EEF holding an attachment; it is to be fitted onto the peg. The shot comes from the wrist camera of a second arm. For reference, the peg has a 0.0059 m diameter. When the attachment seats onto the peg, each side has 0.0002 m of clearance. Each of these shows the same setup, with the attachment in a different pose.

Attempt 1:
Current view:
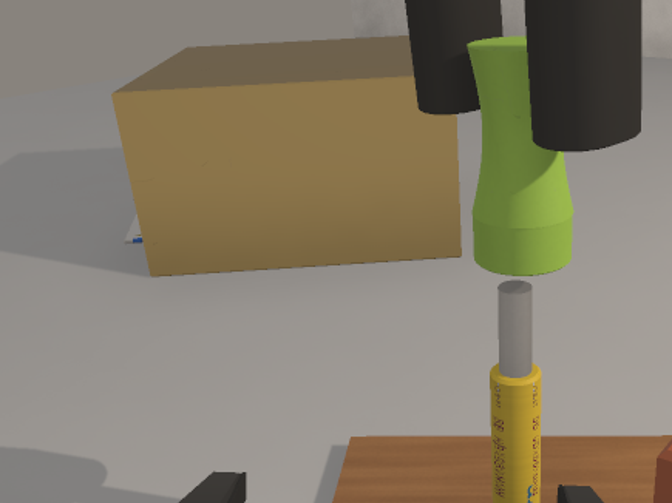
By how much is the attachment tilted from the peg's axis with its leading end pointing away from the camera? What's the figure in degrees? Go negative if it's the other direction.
0
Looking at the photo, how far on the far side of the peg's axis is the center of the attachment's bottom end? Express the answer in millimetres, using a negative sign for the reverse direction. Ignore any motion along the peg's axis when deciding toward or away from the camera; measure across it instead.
2
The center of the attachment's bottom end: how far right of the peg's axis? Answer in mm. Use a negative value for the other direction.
1
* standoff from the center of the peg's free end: 5 mm

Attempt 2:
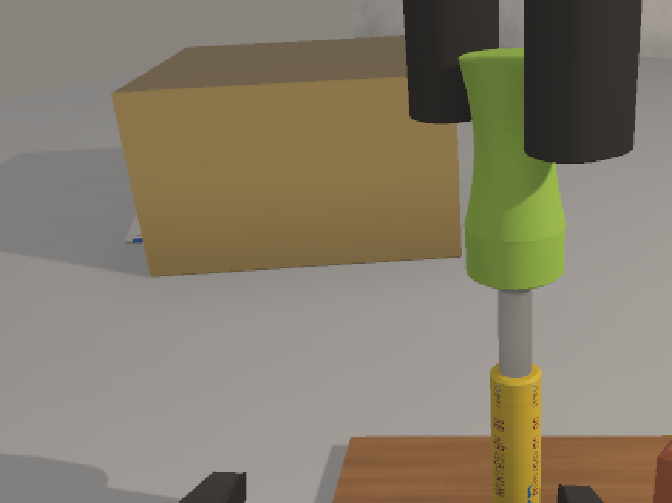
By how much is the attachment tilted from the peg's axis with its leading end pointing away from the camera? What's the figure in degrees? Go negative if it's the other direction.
0
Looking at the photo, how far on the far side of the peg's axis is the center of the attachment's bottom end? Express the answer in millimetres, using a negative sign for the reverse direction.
0
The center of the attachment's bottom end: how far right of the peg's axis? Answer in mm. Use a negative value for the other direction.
0
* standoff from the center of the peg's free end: 3 mm

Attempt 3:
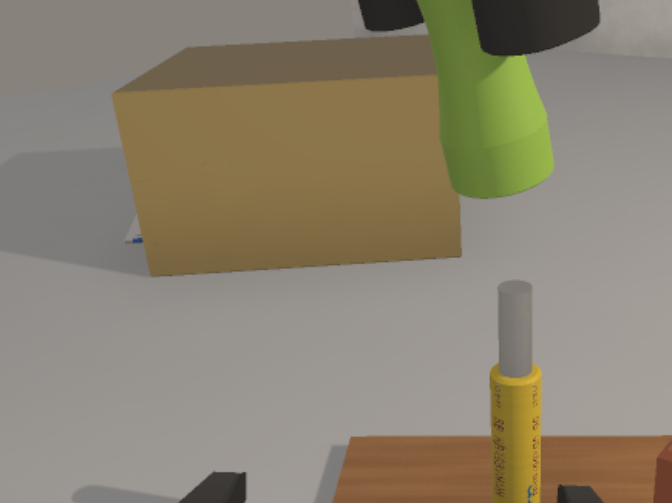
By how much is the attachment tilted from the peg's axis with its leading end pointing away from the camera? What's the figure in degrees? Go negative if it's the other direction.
8
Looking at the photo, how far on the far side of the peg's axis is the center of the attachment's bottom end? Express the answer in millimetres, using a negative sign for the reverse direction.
-2
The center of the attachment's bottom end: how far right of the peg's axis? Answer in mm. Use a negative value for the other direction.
-2
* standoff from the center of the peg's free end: 20 mm

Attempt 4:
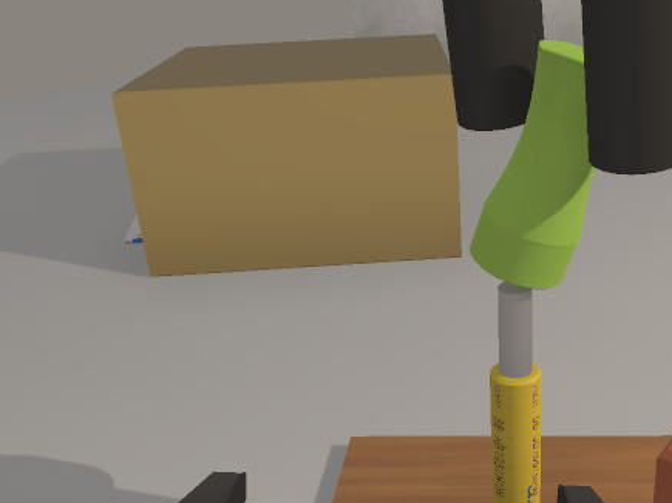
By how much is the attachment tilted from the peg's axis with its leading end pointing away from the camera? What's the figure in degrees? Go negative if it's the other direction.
4
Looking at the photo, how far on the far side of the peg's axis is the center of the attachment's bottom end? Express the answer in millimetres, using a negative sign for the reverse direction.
0
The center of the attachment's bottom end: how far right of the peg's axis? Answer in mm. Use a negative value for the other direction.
0
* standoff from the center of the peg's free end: 4 mm

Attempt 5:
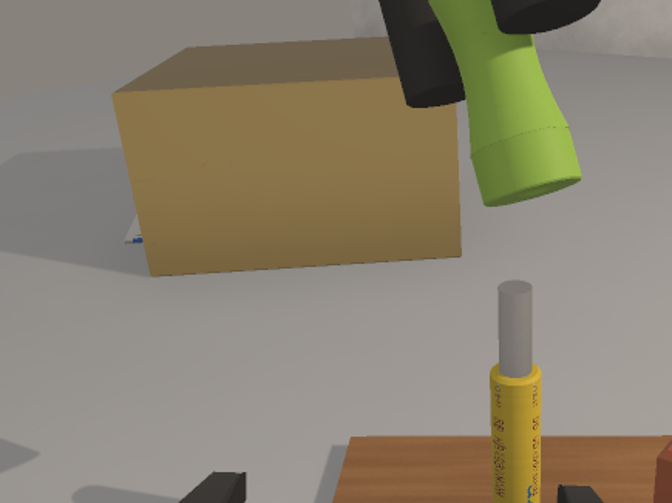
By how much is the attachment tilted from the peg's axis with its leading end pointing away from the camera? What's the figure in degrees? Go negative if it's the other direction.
-25
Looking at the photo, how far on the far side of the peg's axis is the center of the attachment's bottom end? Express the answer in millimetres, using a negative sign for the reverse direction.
1
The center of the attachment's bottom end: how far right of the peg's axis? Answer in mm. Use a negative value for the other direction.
3
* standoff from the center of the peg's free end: 16 mm

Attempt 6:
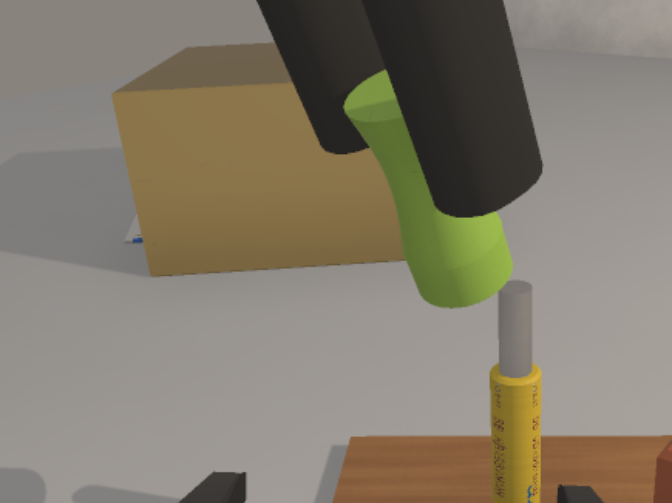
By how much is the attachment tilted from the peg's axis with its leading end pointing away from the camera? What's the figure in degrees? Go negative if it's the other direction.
16
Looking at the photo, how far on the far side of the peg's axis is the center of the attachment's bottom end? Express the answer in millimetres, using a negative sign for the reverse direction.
-1
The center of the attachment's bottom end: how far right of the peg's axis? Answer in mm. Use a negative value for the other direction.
-8
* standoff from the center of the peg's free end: 3 mm

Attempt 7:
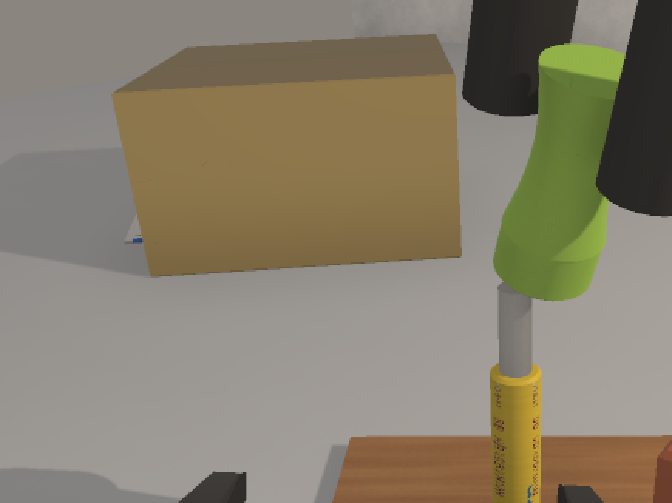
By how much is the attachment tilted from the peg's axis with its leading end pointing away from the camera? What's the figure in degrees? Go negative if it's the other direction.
15
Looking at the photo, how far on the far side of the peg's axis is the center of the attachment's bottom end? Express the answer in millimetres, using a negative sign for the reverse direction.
-3
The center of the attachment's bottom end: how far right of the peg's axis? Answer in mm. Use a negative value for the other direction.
4
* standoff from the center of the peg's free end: 4 mm

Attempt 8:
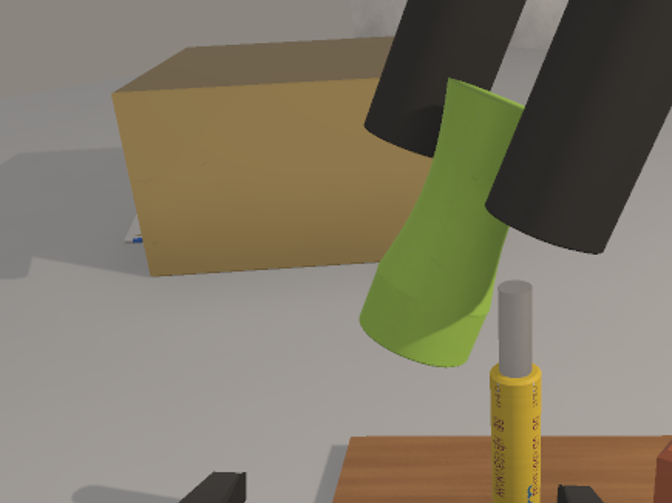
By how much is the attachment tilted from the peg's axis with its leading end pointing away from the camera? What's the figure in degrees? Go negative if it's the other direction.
-7
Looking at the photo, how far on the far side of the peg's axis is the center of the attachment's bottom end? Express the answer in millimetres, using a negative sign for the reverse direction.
-25
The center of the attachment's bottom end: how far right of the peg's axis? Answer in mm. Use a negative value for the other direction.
-16
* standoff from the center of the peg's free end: 3 mm
